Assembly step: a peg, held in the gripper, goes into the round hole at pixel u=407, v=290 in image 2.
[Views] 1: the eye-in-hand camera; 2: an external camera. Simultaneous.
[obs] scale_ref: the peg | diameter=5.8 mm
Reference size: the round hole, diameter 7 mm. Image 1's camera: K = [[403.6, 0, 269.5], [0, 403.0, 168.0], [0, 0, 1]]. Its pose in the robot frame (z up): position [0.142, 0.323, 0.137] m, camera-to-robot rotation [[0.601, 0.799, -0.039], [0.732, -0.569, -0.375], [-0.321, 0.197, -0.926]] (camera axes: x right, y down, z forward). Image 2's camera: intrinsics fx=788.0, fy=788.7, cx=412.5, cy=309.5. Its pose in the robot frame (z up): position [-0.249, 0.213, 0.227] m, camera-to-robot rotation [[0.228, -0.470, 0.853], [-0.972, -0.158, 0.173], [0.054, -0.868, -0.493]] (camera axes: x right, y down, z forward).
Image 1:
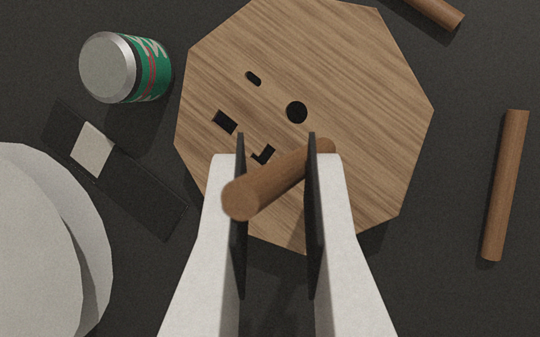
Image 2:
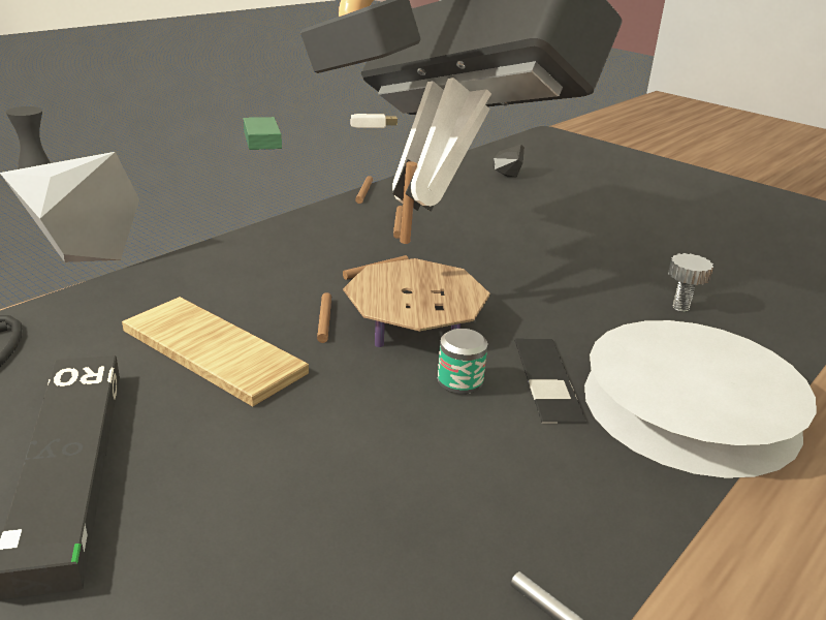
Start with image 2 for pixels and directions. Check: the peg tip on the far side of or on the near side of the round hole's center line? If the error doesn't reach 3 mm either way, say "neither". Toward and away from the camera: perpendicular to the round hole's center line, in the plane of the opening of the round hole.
Far side
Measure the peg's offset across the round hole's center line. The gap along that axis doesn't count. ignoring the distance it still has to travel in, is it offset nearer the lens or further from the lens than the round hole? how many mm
further from the lens, 15 mm
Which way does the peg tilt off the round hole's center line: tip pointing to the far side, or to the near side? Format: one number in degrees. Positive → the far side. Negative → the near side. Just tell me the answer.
2
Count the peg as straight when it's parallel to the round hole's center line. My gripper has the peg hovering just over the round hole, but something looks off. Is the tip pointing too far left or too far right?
Too far left.
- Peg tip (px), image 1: (323, 149)
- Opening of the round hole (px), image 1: (296, 112)
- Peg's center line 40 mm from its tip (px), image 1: (256, 189)
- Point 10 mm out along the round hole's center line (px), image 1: (286, 115)
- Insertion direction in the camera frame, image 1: [0.32, -0.20, 0.93]
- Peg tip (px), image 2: (405, 241)
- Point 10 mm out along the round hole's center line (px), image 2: (408, 274)
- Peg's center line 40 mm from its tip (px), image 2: (410, 174)
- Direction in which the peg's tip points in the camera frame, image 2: [-0.08, 0.85, 0.53]
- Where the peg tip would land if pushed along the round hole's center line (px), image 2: (403, 278)
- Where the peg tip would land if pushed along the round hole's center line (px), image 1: (339, 137)
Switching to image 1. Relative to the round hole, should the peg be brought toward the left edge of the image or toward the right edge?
It should be brought toward the left edge.
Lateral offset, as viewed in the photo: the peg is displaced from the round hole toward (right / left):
Right
